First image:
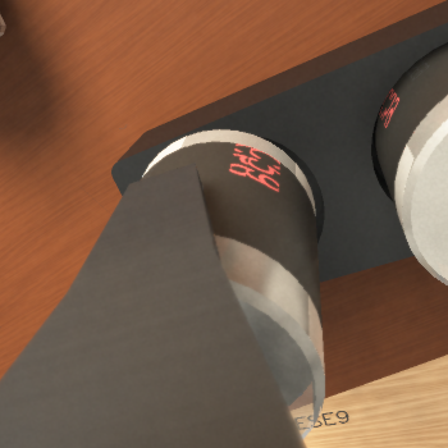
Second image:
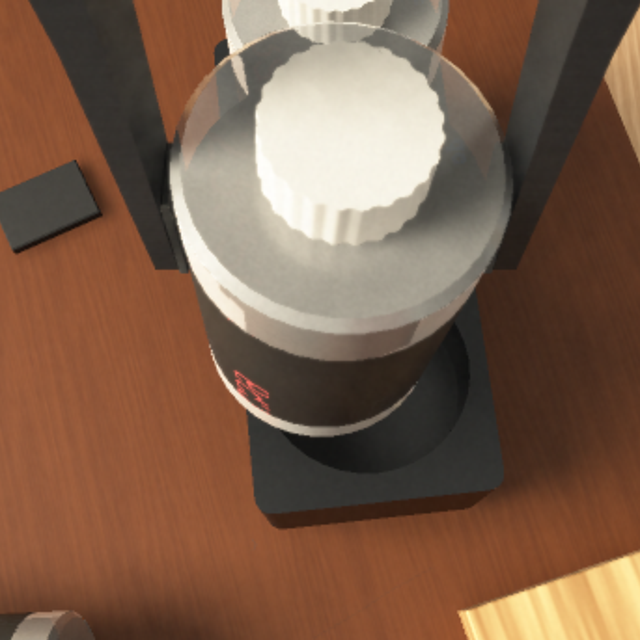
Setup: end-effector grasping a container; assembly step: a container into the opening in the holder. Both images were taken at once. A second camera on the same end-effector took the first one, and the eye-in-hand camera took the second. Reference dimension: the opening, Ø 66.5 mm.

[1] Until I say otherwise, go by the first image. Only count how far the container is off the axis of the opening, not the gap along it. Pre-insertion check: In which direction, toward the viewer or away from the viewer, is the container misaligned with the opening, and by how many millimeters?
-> Toward the viewer, 12.7 mm
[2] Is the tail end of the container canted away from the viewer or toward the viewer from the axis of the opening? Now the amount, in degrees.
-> away, 3°
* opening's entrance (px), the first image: (240, 217)
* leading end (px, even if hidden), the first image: (223, 216)
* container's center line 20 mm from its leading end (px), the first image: (217, 245)
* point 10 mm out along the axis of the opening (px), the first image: (237, 227)
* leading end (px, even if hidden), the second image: (320, 331)
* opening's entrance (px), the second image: (365, 371)
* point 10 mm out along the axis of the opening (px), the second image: (366, 361)
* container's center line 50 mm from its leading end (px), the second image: (331, 252)
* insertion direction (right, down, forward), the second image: [0.00, 0.20, 0.98]
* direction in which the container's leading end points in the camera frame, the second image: [-0.07, 0.20, 0.98]
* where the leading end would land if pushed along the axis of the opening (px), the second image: (322, 366)
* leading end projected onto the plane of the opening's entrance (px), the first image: (234, 184)
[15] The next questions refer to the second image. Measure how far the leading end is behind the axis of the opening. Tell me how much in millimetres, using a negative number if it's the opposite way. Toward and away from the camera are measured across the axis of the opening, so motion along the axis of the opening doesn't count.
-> 1.1
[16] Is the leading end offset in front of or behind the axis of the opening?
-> behind
